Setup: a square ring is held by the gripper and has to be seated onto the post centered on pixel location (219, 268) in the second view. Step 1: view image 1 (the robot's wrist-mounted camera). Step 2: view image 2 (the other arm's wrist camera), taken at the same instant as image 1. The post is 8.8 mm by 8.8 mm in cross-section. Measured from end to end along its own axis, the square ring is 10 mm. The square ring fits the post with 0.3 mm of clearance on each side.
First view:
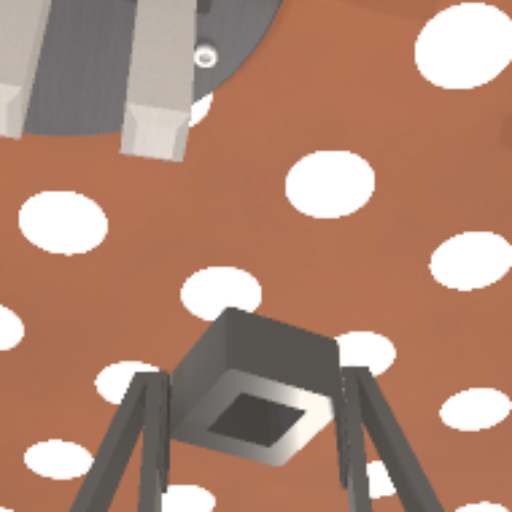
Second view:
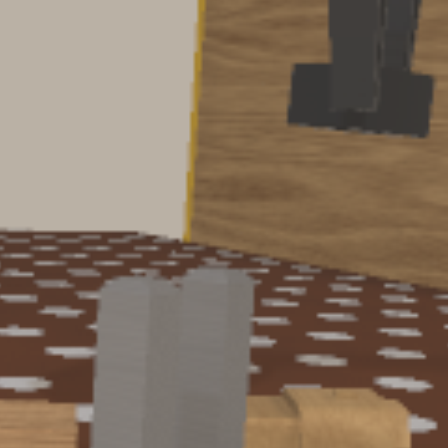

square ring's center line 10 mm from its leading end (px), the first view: [256, 420]
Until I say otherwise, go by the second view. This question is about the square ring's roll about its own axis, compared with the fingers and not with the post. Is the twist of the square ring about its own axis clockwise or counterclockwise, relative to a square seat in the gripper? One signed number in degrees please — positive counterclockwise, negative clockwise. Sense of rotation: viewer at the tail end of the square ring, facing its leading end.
-30.0
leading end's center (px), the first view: [253, 357]
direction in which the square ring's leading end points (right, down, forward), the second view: [-0.10, 0.99, 0.10]
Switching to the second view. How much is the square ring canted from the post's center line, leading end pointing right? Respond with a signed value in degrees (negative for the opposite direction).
-2.3
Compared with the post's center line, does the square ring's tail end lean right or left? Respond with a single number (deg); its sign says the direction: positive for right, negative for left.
2.3
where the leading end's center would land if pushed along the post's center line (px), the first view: [250, 235]
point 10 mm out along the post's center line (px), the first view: [151, 190]
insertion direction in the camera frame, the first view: [-0.03, -0.72, 0.70]
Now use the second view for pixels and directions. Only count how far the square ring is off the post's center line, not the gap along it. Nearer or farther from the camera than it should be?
farther
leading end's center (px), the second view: [356, 131]
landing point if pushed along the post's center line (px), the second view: [345, 272]
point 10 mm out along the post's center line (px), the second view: [223, 207]
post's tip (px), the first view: [154, 141]
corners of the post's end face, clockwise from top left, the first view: [137, 123], [177, 129], [171, 159], [133, 153]
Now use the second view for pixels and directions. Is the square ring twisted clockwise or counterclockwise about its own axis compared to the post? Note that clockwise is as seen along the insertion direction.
clockwise
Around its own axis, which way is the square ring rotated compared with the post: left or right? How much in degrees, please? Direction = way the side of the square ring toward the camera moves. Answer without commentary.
left, 17.7 degrees
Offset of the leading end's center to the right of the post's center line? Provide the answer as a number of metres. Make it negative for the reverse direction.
0.0207
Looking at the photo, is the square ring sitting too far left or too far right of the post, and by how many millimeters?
Too far right, 20.7 mm
